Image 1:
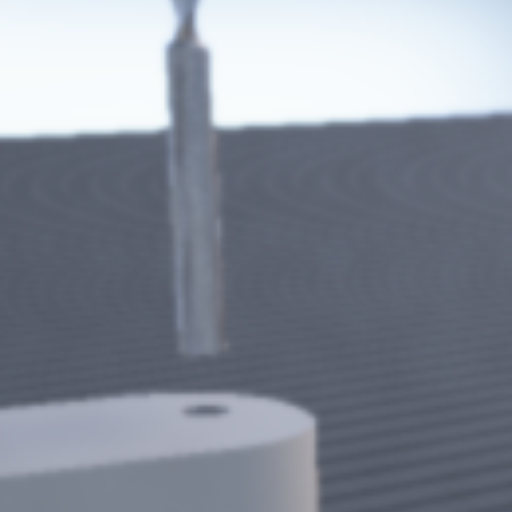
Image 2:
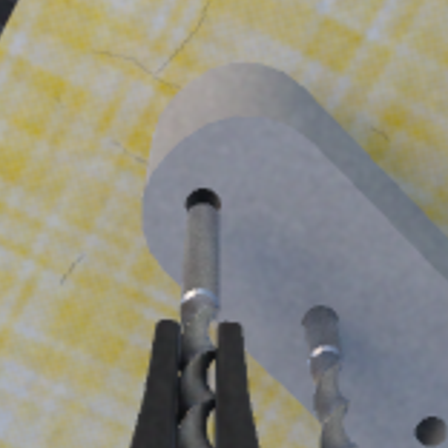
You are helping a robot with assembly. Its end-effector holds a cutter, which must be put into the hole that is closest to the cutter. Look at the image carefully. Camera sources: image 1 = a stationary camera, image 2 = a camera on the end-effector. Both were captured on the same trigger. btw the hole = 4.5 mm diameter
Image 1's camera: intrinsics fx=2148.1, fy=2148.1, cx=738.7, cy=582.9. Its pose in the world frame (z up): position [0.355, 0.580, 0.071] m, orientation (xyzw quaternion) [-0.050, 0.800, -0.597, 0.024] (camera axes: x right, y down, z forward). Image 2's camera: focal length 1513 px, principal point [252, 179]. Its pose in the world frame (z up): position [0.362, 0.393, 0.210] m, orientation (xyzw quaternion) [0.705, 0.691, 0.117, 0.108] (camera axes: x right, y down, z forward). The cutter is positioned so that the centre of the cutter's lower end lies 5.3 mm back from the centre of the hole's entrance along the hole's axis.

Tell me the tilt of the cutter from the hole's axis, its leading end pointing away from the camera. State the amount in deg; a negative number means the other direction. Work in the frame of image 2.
0

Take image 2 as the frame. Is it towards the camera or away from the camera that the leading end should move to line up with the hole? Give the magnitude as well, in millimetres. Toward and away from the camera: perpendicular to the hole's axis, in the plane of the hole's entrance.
Away, 0.1 mm
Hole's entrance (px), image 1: [205, 411]
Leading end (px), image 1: [202, 355]
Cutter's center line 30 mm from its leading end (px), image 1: [186, 23]
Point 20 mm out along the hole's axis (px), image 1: [194, 196]
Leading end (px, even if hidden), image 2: [202, 218]
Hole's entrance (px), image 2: [203, 204]
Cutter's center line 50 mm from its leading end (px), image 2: [197, 399]
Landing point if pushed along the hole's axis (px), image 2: [203, 204]
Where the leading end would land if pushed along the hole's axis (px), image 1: [205, 411]

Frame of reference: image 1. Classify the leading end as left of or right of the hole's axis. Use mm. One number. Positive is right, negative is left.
0.0
